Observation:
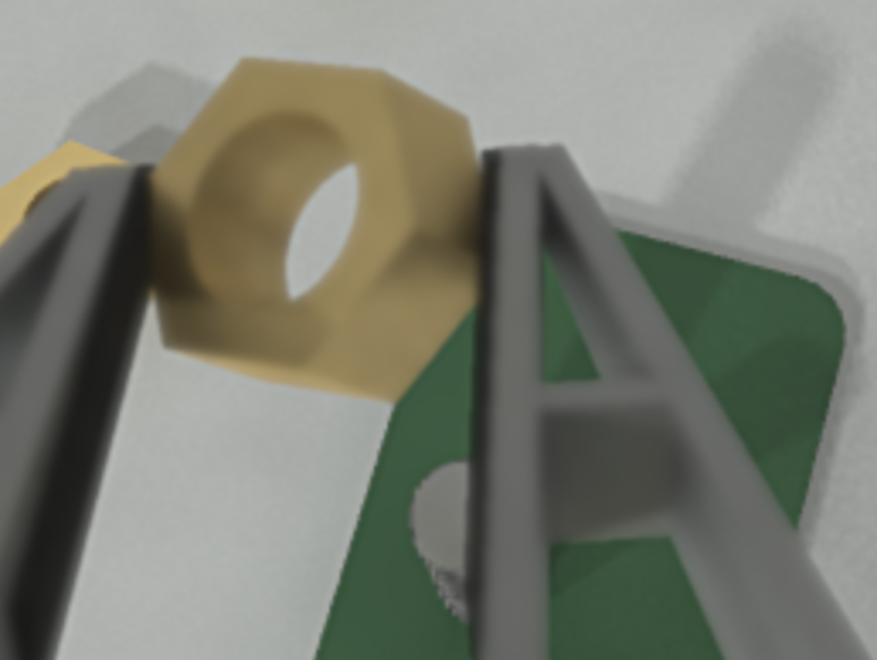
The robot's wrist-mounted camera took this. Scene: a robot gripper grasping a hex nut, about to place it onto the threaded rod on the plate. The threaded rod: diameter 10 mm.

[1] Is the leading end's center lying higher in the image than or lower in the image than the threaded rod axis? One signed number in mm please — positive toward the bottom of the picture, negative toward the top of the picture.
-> -0.3

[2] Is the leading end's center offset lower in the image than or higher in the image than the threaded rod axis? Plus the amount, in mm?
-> Higher, 0.3 mm

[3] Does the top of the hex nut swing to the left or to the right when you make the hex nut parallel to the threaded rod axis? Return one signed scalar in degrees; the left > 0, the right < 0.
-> -29.3

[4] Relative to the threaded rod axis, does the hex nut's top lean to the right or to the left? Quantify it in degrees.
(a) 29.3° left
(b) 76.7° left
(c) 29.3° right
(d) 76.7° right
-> a

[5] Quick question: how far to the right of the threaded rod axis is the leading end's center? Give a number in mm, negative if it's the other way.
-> -0.2

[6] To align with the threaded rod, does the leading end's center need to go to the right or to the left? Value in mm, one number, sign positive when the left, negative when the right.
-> -0.2
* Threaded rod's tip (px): (465, 514)
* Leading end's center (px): (366, 250)
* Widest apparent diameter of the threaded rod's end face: 114 px
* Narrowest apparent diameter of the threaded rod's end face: 109 px
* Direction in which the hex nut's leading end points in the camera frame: [0.42, 0.28, 0.86]
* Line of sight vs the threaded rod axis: 10.7°

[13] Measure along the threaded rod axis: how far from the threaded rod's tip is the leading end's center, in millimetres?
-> Unclear from nearly end-on: about 69 to 92 mm. A side view would help.
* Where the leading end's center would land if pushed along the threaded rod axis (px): (463, 511)
